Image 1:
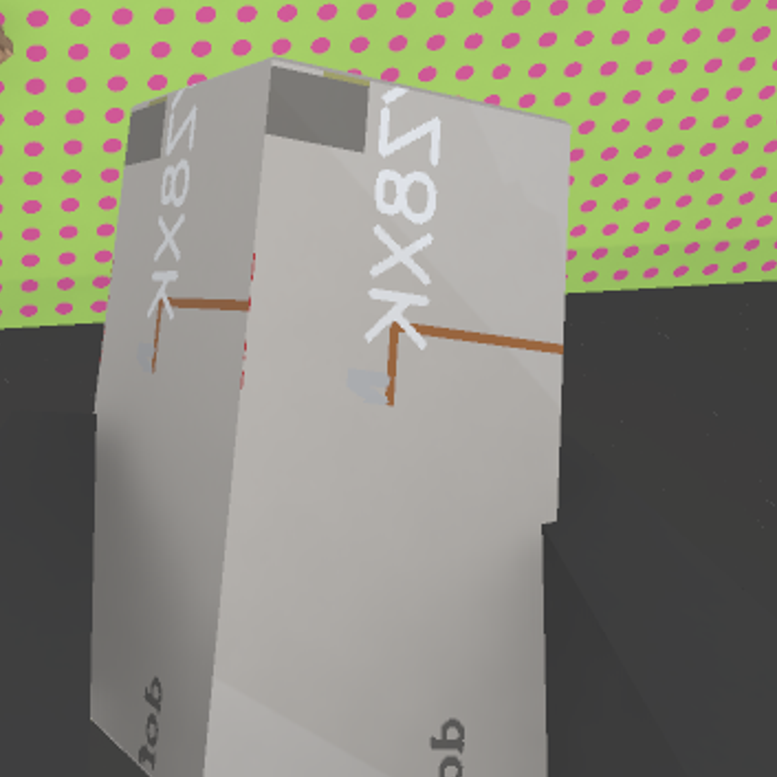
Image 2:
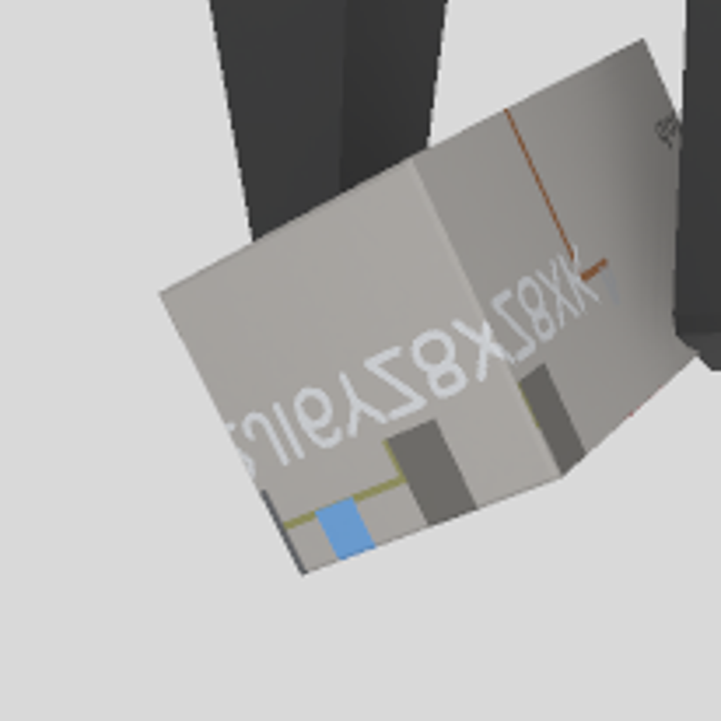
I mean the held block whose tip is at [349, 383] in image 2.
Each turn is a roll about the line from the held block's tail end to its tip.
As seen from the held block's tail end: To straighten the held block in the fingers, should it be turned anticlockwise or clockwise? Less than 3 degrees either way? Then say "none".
anticlockwise
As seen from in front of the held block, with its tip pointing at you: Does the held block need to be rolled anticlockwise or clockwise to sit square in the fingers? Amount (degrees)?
clockwise, 20 degrees
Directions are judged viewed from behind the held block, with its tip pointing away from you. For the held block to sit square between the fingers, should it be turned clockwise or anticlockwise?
anticlockwise
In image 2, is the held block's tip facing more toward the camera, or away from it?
toward
